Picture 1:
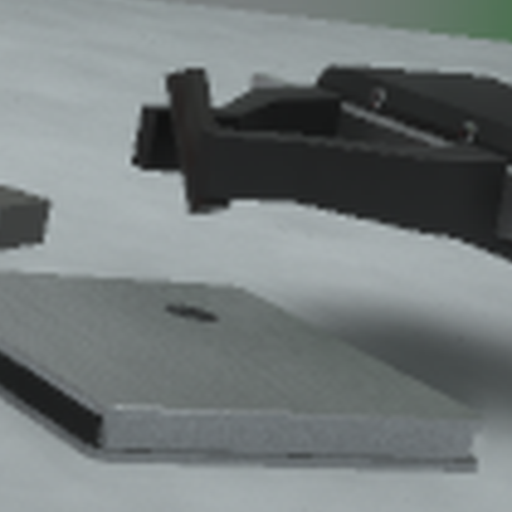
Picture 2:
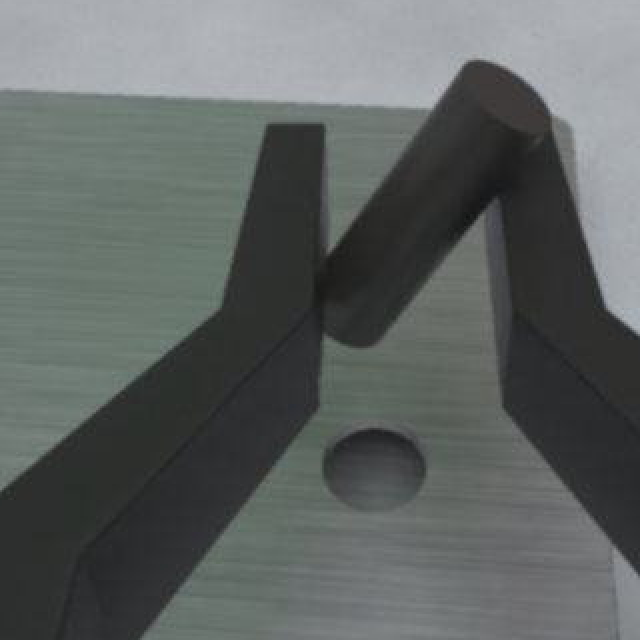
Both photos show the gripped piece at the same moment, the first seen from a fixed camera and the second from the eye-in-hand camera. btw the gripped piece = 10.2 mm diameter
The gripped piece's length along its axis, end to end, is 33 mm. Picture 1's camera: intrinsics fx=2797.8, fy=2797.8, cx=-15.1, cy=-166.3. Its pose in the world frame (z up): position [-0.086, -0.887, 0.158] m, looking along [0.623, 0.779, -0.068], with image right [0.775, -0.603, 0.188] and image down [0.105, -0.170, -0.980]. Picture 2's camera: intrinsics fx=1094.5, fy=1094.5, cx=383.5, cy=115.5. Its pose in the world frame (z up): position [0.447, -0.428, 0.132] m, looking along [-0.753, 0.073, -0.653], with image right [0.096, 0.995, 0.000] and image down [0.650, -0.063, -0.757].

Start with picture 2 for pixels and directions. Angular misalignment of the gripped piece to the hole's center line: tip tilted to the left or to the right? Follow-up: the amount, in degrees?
left, 29°

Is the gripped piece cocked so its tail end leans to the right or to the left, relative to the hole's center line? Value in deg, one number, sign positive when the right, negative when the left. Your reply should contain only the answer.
+29

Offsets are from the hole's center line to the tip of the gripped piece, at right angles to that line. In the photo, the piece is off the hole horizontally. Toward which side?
The left side

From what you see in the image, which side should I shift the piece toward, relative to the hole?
The right

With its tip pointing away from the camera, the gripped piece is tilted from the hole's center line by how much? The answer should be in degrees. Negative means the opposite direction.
-4

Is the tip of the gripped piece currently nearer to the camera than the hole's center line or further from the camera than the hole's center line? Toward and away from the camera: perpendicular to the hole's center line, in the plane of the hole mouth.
further

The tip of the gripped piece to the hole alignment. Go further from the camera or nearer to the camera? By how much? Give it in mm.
nearer, 3 mm
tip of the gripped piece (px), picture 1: (210, 210)
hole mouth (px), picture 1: (191, 313)
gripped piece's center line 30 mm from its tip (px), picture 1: (187, 85)
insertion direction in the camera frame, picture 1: [-0.19, 0.98, 0.07]
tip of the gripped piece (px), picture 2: (345, 310)
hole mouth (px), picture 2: (374, 463)
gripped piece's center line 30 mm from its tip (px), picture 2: (491, 116)
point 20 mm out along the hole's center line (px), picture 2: (373, 364)
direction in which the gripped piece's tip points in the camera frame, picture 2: [-0.48, 0.71, 0.51]
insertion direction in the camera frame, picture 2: [0.00, 0.76, 0.65]
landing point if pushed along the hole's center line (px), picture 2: (350, 442)
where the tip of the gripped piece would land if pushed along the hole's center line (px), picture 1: (188, 316)

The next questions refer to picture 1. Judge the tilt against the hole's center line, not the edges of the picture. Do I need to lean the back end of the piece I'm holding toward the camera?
Yes.

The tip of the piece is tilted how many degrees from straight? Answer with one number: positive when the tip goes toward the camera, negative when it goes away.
+21°
